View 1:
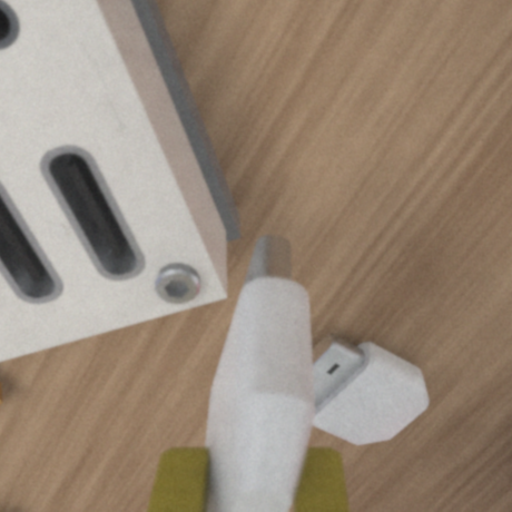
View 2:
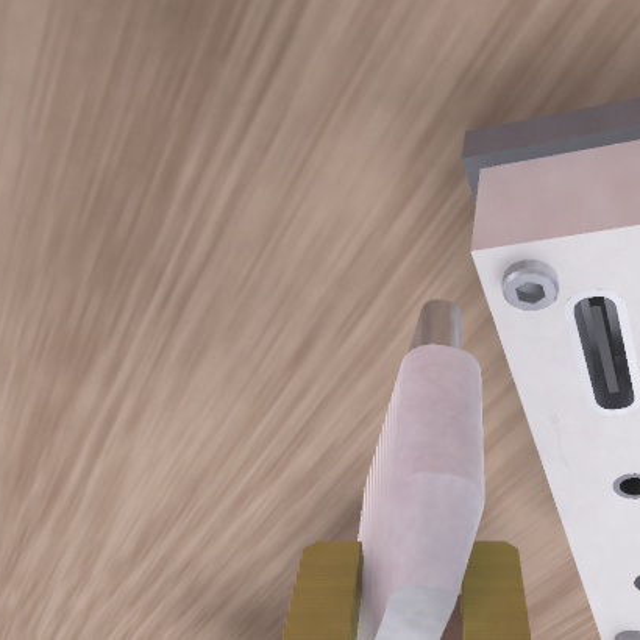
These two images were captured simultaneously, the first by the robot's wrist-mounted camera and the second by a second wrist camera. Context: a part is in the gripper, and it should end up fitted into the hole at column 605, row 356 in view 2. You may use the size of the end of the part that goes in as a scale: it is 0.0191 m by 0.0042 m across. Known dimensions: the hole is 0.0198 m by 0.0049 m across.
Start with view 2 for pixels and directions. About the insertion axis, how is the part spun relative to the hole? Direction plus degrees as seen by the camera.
CW 30°

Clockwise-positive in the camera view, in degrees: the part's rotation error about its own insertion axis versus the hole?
30°

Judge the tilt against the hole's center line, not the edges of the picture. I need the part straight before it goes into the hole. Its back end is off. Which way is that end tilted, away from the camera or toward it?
Toward the camera.

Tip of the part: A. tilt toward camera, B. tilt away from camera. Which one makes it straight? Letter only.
A

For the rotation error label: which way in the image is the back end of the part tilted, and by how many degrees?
Right, 5°

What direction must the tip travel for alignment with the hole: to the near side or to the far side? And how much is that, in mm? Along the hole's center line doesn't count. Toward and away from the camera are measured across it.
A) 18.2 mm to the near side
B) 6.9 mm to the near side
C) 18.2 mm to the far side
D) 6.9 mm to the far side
D

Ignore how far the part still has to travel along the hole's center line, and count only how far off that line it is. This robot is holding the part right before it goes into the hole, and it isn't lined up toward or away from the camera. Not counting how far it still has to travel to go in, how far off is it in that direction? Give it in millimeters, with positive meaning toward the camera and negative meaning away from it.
+6.9 mm

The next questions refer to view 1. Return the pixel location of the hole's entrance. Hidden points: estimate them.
(95,217)

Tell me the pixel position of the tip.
(258,289)

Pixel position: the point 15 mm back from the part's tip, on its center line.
(254,392)

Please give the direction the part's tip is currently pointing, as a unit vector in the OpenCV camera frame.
[-0.01, -0.58, 0.81]

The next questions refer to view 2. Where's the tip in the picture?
(423,366)

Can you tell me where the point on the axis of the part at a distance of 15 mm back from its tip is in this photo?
(416,482)

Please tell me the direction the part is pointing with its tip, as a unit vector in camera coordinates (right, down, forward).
[0.01, -0.53, 0.85]

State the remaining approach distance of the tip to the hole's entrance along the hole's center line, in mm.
9.1 mm

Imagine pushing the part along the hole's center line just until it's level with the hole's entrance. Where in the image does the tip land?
(433,307)

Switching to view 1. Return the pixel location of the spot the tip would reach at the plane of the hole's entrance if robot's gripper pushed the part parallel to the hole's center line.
(254,246)

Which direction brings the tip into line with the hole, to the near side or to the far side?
Near side

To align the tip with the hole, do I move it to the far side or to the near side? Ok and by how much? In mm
2.6 mm to the near side

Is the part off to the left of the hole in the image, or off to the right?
It's off to the right.
